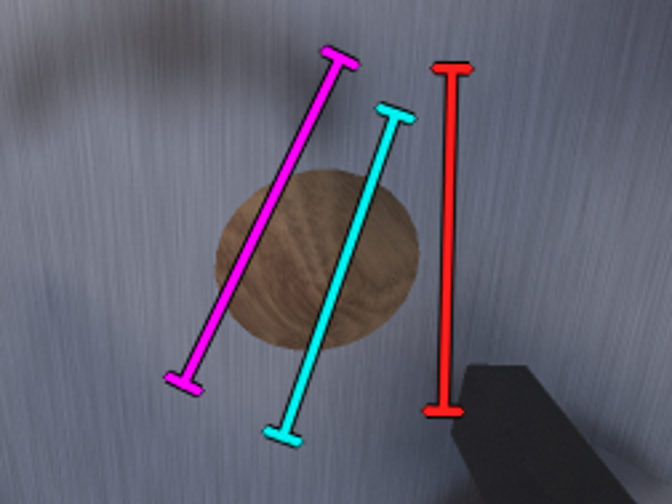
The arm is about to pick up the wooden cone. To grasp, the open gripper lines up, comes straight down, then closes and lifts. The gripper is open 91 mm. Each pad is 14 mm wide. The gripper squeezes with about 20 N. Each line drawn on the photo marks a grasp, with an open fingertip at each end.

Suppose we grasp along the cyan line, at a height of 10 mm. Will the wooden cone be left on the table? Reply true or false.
true
